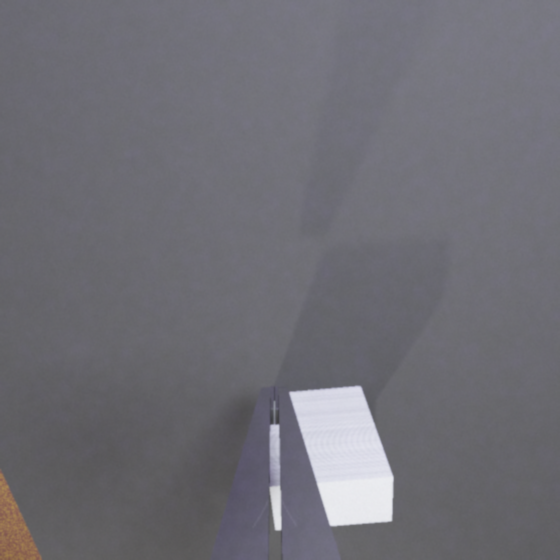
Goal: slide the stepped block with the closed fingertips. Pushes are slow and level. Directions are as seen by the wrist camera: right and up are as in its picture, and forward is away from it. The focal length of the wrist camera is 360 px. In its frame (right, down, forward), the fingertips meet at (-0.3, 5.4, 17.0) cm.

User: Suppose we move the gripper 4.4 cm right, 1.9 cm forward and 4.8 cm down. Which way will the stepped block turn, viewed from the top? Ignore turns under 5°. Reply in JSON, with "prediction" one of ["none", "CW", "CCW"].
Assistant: {"prediction": "CW"}

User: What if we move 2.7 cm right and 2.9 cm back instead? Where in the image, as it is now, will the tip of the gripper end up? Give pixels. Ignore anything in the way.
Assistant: (341, 416)

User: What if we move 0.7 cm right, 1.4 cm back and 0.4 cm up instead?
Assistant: (290, 394)
